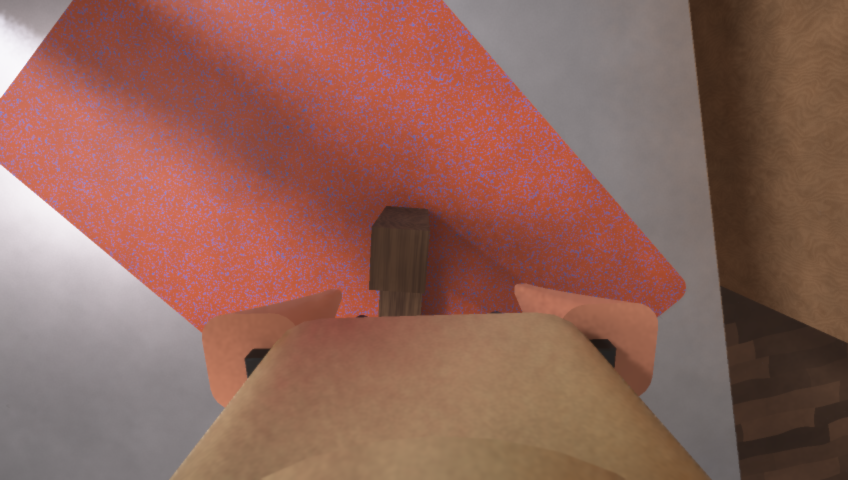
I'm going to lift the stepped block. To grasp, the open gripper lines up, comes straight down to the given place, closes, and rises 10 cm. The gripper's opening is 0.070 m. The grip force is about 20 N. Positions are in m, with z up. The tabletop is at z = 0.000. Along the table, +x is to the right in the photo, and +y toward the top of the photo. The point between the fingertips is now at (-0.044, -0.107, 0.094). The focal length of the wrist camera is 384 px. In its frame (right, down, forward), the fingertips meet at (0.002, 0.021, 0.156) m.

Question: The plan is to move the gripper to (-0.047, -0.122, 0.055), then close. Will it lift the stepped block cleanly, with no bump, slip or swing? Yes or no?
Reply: No

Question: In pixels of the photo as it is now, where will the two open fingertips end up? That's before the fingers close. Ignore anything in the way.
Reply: (354, 292) and (490, 288)
